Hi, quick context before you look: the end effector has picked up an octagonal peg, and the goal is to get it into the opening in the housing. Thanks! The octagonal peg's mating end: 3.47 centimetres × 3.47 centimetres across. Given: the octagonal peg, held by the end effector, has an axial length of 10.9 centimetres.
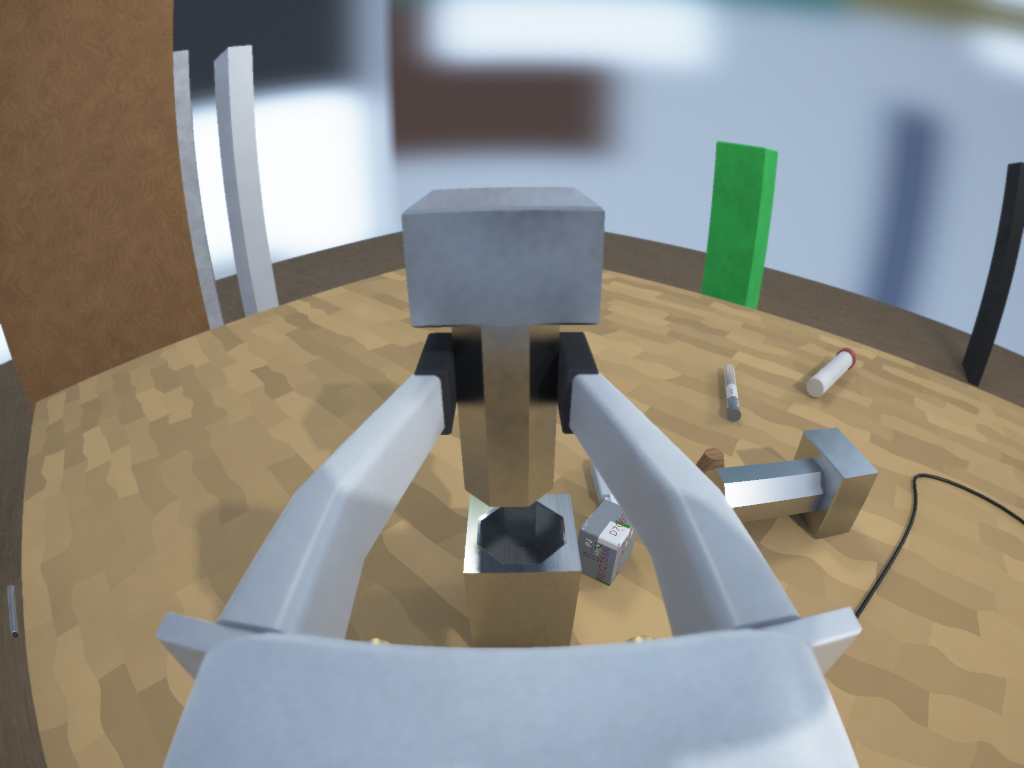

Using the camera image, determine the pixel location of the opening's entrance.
(521, 530)
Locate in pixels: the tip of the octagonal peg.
(508, 477)
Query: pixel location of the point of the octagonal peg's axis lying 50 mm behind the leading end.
(506, 366)
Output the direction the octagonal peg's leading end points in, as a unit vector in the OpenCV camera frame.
[0.01, 0.88, 0.48]
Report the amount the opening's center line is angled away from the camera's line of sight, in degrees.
44°
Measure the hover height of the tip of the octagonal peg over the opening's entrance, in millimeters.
27.2 mm
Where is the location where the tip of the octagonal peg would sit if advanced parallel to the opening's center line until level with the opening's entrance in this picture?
(509, 524)
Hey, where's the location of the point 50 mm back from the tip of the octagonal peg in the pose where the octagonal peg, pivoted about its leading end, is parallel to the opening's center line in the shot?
(507, 366)
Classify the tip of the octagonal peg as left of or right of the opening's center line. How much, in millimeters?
left, 5.2 mm
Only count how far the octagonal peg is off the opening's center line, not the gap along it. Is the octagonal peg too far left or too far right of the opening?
left
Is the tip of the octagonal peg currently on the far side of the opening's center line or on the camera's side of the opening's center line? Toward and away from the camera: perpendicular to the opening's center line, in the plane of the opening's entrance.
far side
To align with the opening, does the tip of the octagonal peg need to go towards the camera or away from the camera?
towards
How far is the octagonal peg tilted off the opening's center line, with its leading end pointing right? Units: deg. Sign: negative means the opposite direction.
0
